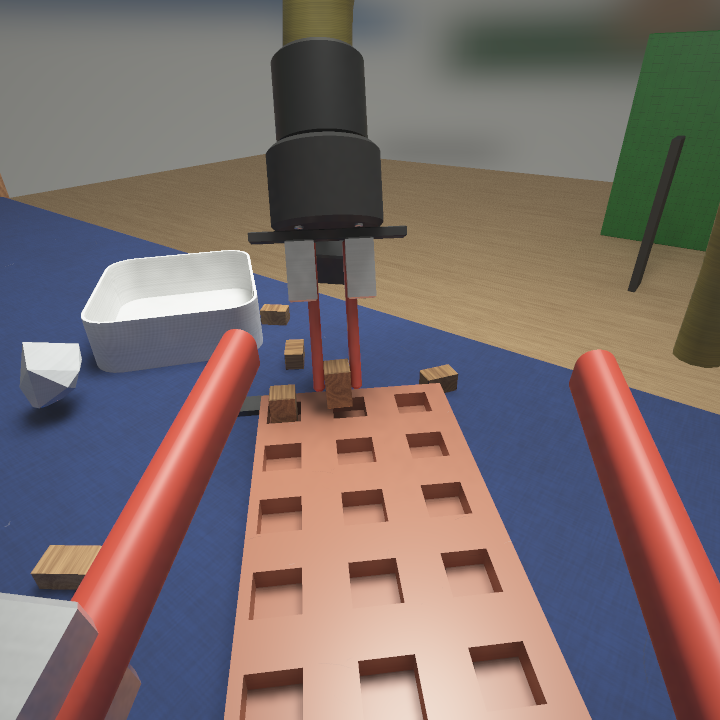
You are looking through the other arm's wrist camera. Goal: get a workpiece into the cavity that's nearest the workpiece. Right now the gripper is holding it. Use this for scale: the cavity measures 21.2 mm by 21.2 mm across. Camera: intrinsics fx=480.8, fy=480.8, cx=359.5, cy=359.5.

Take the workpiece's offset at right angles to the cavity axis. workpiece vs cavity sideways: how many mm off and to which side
6.2 mm, left

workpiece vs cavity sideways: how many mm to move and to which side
6.2 mm, right

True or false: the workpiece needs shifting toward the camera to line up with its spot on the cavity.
True
